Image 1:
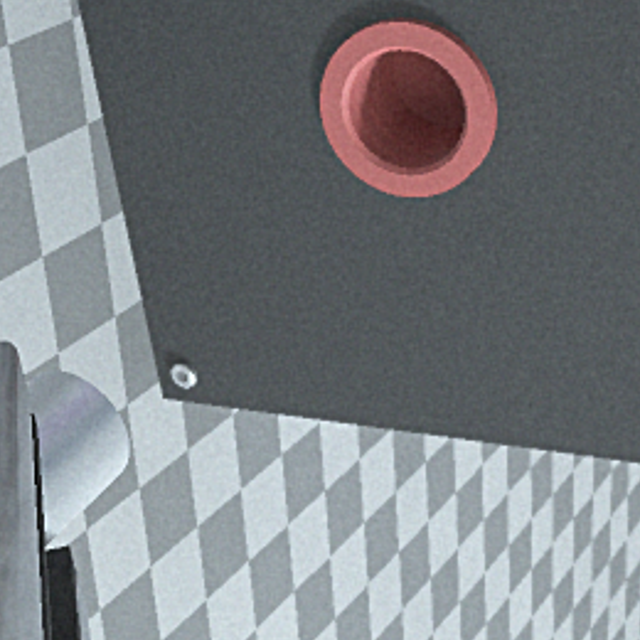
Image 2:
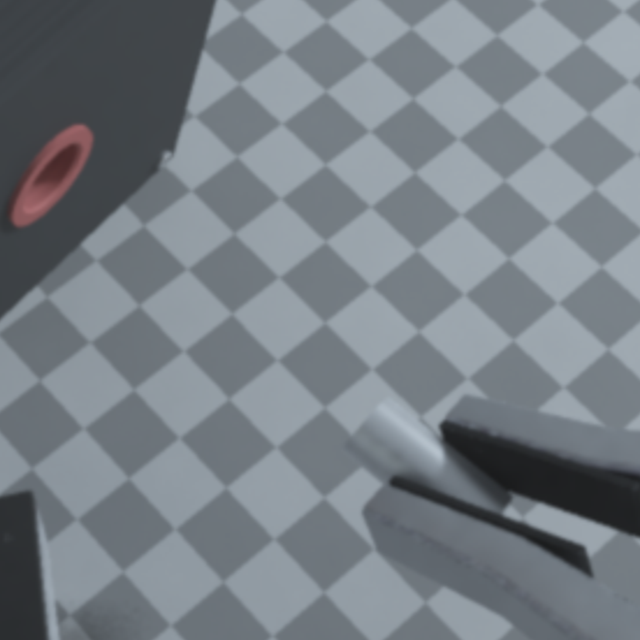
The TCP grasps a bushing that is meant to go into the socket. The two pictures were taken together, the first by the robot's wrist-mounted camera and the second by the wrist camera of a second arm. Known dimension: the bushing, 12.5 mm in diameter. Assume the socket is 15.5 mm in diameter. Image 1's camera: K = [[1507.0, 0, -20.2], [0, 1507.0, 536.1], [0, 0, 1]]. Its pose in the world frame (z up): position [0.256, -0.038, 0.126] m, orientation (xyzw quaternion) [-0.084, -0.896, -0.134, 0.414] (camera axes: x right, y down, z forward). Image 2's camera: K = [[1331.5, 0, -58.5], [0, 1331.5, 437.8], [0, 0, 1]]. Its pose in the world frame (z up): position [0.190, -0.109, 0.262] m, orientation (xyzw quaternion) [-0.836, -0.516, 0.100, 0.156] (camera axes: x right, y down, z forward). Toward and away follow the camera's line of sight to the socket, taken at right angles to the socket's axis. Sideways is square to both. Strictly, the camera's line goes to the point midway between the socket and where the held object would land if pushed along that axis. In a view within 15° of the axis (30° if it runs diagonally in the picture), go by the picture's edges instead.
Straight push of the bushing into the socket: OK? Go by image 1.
Yes. It's lined up and straight, so guide it straight in.
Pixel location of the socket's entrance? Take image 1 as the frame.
[403, 112]
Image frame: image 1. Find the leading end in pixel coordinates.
[74, 427]
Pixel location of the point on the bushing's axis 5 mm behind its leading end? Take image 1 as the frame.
[44, 454]
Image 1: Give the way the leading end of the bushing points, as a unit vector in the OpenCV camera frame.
[0.59, -0.56, 0.58]
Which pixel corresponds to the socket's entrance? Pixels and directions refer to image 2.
[52, 178]
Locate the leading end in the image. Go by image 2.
[364, 423]
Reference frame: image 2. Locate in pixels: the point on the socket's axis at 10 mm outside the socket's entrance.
[91, 209]
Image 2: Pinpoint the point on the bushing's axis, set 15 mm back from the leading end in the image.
[432, 478]
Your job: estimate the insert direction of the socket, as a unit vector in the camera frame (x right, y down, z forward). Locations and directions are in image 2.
[-0.72, -0.65, 0.26]
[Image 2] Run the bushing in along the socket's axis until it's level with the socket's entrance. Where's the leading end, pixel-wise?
[55, 174]
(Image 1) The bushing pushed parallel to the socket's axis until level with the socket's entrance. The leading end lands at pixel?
[408, 117]
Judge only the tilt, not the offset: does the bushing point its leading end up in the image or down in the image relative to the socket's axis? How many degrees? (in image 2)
0°
